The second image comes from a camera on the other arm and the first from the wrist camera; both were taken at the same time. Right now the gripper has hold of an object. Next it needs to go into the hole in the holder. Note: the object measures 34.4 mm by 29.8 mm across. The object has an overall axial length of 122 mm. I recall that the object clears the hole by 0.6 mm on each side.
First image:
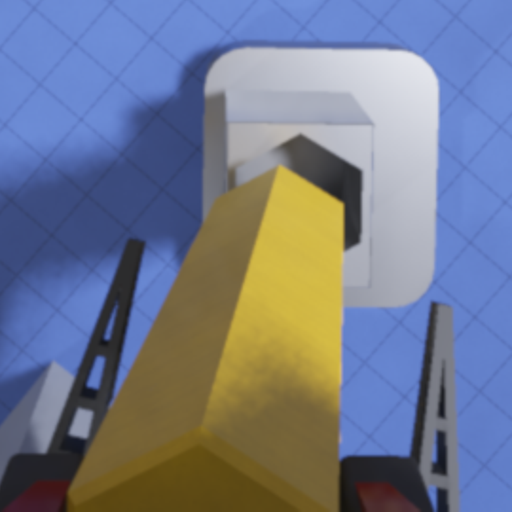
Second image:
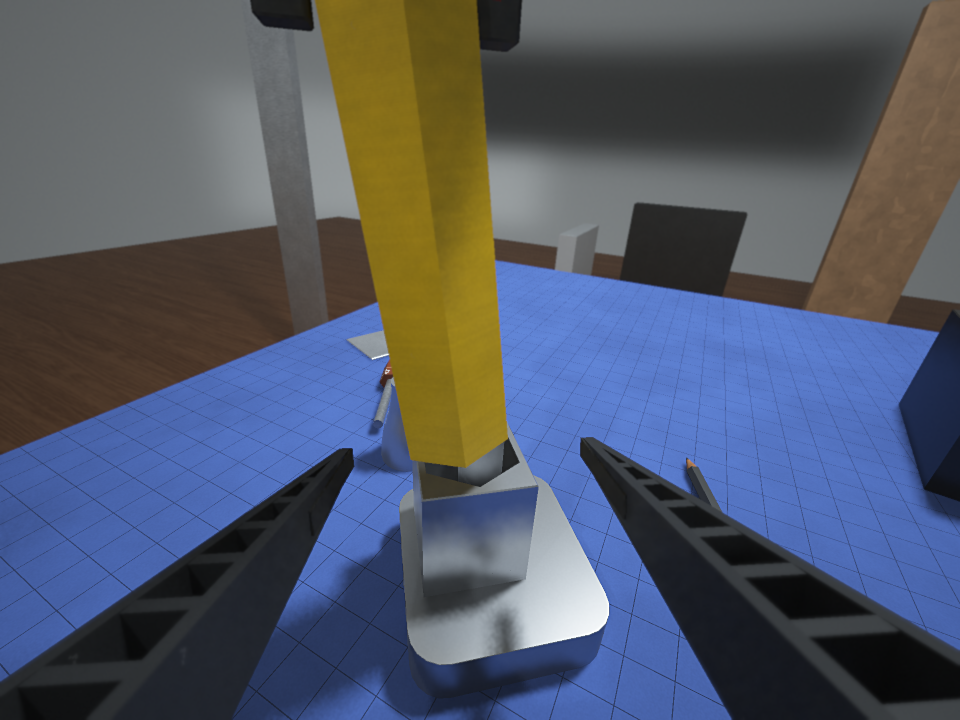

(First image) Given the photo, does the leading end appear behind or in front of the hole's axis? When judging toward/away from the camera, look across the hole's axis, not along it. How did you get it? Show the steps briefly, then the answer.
The first image: leading end at [278, 236], hole at [299, 205]
The second image: leading end at [455, 435], hole at [468, 450]
Let g be the gap along the axis, d the offset away from the first image's camera, and s the offset to the right in the first image
s ≈ -6.4 mm
In the first image it looks 5.5 mm out along the axis: 0.3 g + 0.95 d + 0.04 s = 5.5
In the second image it looks 4.4 mm out along the axis: 0.78 g - 0.55 d + 0.28 s = 4.4
Solving: g = 10.0 mm, d = 2.9 mm
Final answer: Behind

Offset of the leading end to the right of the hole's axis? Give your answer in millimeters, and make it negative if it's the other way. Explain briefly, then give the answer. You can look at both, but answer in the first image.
Leading end at [278, 236], hole at [299, 205]
Gap along the axis ≈ 10.0 mm
Pushed straight in, it lands at [276, 223]
Its miss has a component of 26.1 px to the left
Scale that way ≈ 4.1 px/mm
Offset = 26.1 / 4.1 = 6.4 mm
Final answer: -6.4

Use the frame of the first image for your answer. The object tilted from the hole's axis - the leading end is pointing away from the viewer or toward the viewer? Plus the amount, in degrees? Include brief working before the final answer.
Leading end at [278, 236]
50 mm back along its center line: [259, 322]
If it were straight, that would be at [295, 327]
The difference has a component of 12.7 px toward the viewer
At about 5.44 px/mm, that's 12.7 / 5.44 = 2.3 mm
Its tail end leans asin(2.3 / 50) = 3° that way, so its leading end points away from the viewer
Final answer: 3° away
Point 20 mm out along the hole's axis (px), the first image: [306, 232]
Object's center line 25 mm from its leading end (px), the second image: [445, 366]
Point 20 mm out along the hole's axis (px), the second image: [470, 400]
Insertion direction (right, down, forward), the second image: [-0.05, 0.90, 0.44]
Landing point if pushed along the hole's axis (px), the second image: [455, 460]
